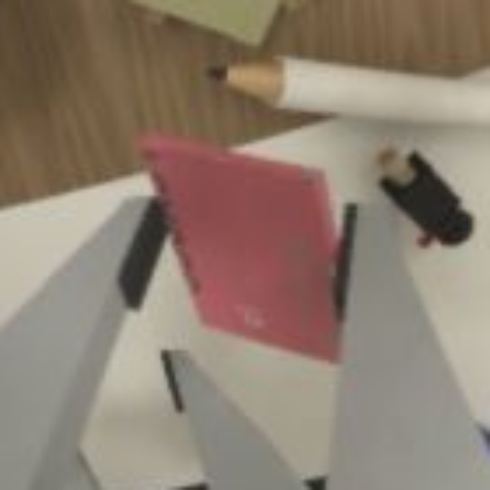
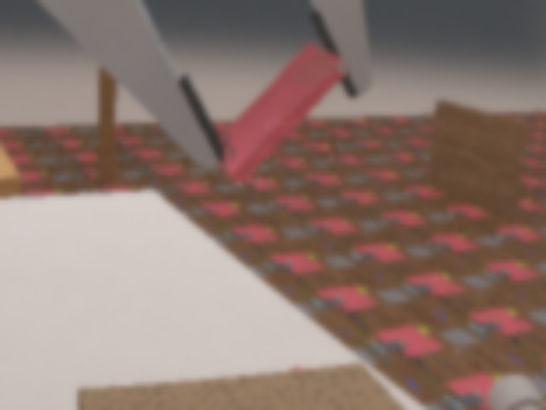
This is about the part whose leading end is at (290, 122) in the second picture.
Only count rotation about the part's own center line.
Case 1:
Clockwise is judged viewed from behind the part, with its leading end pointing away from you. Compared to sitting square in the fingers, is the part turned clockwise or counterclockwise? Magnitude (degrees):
Clockwise, 20°
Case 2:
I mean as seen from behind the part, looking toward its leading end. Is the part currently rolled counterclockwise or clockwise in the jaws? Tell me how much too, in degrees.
Clockwise, 20°
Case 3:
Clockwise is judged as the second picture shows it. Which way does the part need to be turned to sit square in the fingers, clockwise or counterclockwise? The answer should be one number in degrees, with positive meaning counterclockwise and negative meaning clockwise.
-20
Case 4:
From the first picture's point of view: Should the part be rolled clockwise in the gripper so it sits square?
No
